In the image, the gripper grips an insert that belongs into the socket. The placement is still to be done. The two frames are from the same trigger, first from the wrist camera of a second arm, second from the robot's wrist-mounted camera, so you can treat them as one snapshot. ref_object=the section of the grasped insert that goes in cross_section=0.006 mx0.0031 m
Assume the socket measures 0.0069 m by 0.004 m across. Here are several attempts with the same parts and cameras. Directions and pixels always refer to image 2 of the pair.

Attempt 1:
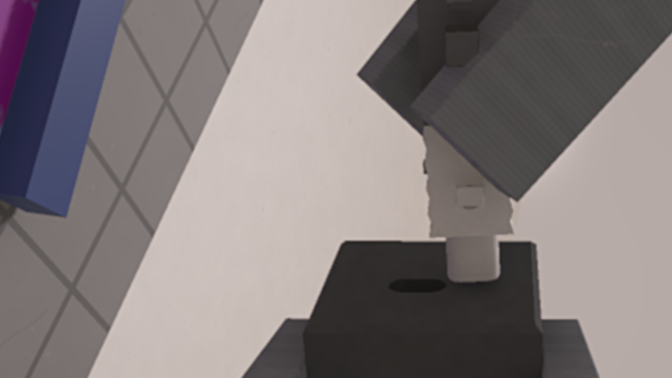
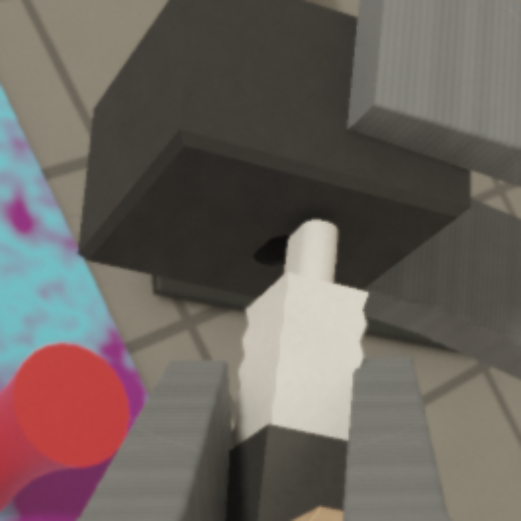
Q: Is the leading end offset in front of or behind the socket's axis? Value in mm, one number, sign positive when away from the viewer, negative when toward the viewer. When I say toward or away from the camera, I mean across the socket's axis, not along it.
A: -6

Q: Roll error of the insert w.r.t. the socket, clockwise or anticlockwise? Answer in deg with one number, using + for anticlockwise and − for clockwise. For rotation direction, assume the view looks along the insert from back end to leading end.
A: 2.8

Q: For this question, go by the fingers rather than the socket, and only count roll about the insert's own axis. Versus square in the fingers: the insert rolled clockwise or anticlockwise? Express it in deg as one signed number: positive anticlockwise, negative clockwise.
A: -26.3
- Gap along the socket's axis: 1 mm

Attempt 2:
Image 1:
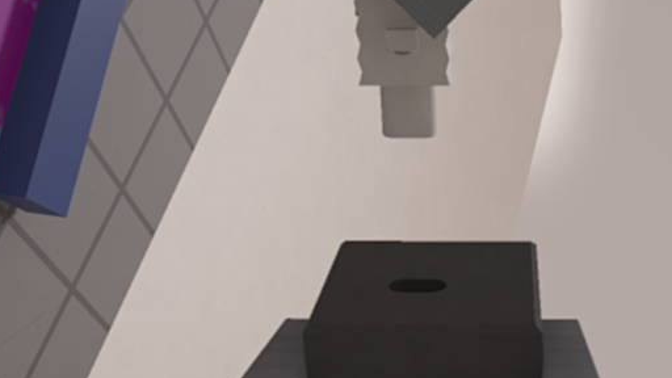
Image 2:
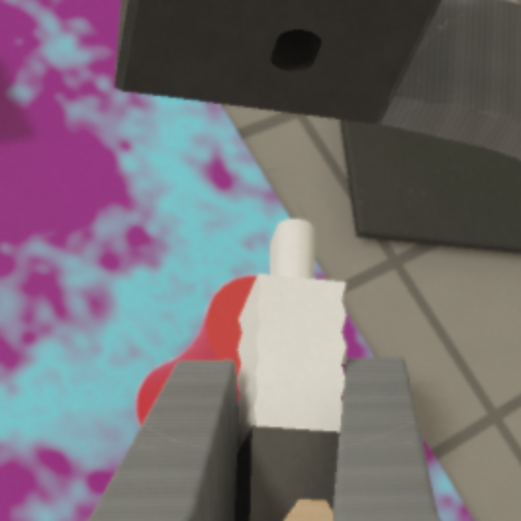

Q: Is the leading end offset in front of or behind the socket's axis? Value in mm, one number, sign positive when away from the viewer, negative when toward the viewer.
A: 0

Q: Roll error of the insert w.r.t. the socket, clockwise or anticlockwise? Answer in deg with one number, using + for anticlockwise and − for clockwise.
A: 0.0

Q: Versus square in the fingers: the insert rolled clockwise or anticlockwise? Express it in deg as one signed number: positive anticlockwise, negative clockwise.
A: -15.6
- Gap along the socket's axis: 18 mm

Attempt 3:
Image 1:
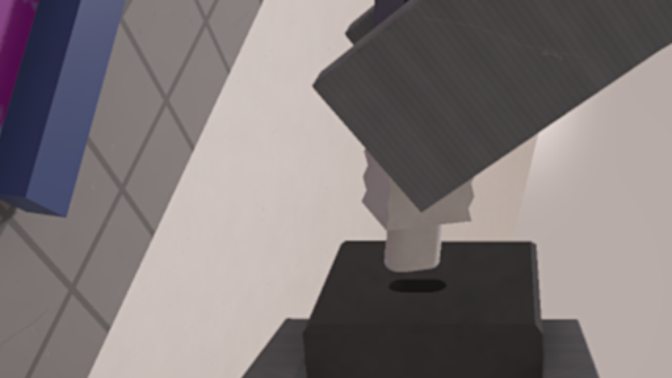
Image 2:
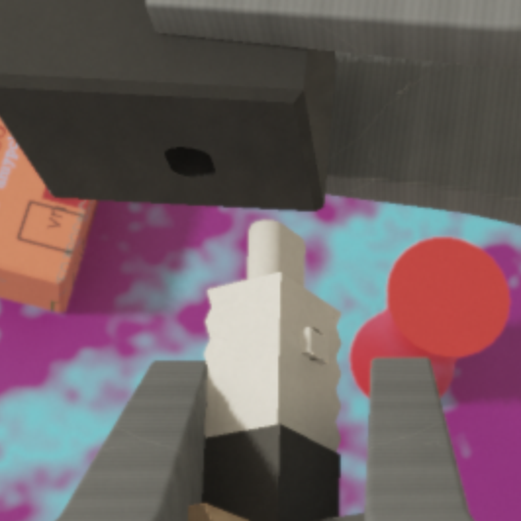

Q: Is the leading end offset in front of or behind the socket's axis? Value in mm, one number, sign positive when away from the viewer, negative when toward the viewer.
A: -2

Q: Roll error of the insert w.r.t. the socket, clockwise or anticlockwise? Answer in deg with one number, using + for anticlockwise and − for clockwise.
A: 27.9

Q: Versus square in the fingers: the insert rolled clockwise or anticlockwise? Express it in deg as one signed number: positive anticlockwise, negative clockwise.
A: 27.9
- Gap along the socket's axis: 6 mm
